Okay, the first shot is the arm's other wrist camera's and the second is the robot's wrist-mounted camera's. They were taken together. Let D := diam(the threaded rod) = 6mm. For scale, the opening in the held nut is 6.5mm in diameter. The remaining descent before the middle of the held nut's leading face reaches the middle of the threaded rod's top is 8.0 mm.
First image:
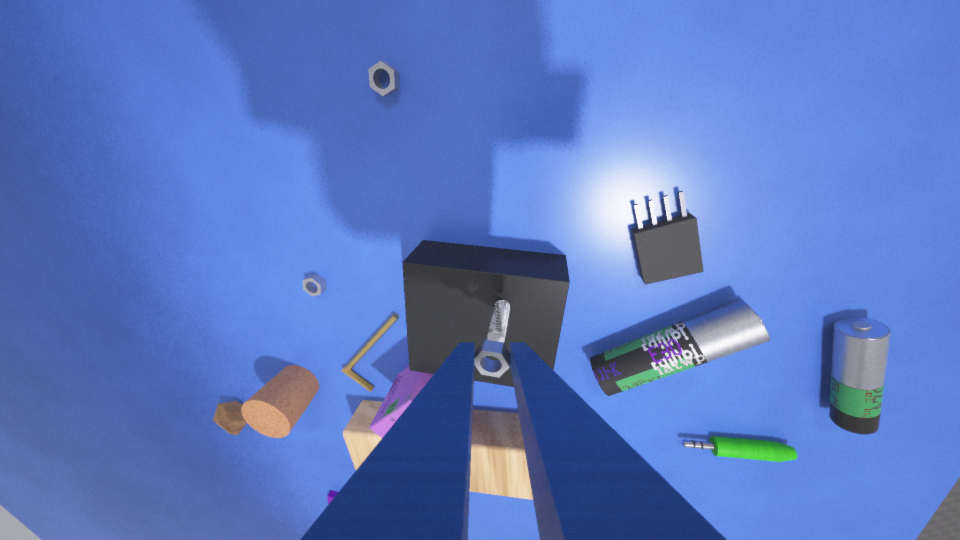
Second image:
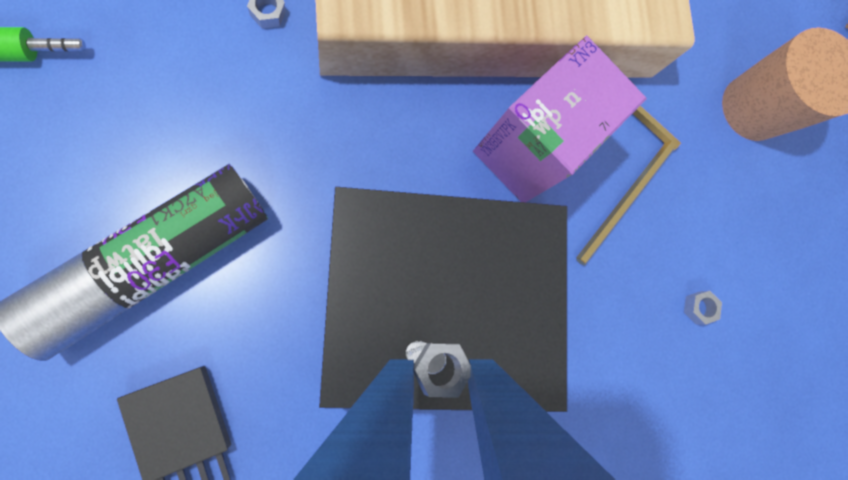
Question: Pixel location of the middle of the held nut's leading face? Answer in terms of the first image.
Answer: [493, 352]
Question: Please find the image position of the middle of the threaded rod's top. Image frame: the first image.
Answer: [495, 339]
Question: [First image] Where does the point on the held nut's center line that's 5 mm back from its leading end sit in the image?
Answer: [490, 364]
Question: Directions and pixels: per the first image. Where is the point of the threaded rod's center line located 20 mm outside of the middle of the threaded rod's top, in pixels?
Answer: [486, 383]
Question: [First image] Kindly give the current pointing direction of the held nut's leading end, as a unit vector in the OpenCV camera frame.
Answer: [0.19, -0.46, 0.87]
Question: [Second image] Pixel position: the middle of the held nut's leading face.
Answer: [438, 368]
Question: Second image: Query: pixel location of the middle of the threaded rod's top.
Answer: [432, 359]
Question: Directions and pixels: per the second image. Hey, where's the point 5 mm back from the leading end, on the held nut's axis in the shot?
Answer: [444, 370]
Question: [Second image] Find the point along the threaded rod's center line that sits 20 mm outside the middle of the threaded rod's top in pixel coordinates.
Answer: [454, 369]
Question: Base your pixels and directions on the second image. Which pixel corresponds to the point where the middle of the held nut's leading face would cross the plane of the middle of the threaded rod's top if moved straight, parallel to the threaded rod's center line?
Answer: [431, 365]
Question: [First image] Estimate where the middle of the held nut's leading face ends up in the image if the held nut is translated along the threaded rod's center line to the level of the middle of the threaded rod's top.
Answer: [496, 336]
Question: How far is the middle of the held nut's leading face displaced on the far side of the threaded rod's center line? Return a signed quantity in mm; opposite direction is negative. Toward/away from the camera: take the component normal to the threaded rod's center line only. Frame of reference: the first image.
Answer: -1
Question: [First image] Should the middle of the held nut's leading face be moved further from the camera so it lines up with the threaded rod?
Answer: yes
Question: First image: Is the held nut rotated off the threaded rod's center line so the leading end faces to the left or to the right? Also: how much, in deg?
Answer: right, 1°
